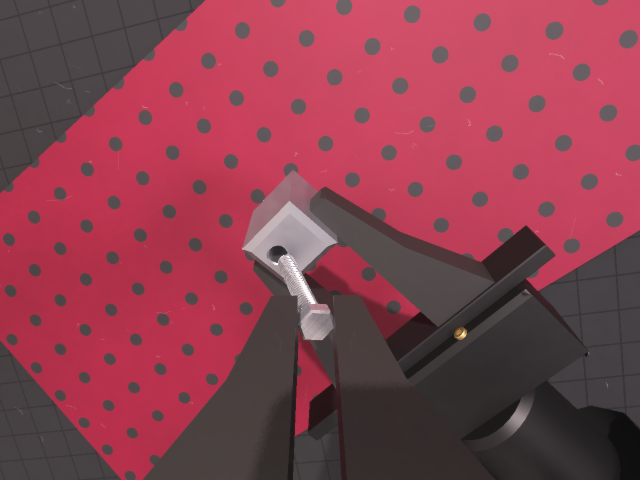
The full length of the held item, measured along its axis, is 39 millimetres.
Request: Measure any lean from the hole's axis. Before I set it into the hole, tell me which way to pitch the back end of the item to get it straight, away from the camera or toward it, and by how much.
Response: Away from the camera by 3.4°
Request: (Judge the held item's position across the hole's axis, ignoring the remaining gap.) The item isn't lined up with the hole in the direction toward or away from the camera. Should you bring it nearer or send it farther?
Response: Nearer
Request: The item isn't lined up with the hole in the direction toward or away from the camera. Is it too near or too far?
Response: Too far
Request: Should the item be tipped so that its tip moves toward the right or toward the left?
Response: Its tip should move toward the right.
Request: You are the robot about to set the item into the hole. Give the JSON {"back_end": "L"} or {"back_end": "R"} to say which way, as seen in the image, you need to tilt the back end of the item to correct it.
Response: {"back_end": "L"}
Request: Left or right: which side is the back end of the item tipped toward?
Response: Right
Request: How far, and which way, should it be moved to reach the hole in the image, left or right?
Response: 3.0 mm left
